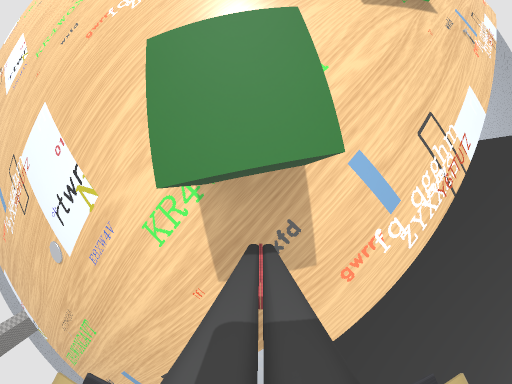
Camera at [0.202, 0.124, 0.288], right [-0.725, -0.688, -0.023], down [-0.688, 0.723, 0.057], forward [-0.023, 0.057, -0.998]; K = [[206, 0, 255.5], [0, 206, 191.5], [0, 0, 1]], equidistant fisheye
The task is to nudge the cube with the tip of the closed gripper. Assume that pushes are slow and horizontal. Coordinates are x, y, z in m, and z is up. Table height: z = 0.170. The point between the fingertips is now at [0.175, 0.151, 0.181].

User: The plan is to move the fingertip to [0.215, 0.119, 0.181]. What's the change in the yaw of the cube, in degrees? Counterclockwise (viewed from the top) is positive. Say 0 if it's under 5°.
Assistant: 0
